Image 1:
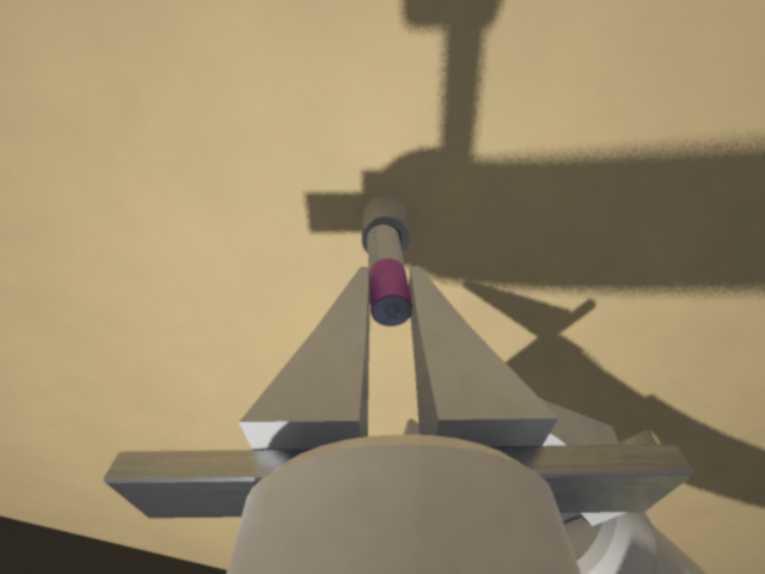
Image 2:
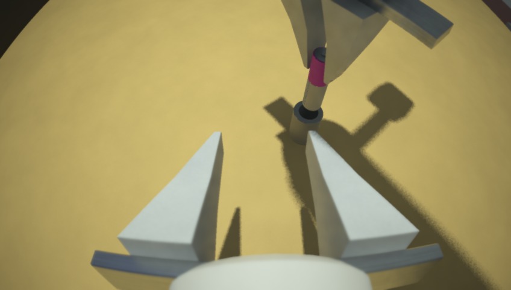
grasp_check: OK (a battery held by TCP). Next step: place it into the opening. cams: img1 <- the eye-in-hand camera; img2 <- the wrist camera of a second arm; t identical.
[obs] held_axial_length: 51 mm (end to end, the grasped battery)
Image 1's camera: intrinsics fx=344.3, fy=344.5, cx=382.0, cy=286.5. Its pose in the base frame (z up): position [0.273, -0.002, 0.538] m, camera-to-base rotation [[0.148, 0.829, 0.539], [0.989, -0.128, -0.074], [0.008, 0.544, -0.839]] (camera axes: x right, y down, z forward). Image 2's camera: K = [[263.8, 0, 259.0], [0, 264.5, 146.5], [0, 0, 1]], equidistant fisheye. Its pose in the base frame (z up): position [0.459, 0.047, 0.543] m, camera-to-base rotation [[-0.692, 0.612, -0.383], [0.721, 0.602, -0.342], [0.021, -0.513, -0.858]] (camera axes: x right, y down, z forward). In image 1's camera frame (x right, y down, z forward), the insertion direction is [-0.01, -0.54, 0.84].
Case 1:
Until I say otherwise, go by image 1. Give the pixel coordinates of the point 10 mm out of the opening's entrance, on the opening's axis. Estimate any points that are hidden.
(386, 249)
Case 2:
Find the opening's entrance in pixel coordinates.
(385, 239)
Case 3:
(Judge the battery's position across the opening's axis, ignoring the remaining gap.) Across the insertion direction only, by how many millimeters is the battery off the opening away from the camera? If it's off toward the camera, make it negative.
-3.3 mm
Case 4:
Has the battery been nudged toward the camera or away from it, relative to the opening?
Toward it
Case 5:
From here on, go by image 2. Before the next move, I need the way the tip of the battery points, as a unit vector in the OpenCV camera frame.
[0.00, 0.44, 0.90]
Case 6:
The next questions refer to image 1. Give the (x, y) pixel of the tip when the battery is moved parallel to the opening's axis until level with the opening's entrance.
(382, 233)
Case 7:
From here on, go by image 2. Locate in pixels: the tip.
(311, 103)
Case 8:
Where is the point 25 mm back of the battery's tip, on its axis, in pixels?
(317, 81)
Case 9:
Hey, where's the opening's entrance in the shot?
(308, 111)
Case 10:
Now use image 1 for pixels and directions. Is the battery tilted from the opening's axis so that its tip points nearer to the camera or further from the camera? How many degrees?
4 degrees nearer
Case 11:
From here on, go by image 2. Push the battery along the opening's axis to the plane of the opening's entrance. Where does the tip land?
(310, 108)
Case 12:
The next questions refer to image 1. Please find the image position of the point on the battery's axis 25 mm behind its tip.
(386, 269)
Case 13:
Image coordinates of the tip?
(383, 238)
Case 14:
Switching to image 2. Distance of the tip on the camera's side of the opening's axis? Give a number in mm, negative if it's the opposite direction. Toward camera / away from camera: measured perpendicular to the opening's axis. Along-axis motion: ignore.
-3.5
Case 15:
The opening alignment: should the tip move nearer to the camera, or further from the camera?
Nearer
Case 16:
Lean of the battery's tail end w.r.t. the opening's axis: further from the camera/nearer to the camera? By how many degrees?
5 degrees nearer
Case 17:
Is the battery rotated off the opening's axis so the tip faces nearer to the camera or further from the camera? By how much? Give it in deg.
5 degrees further
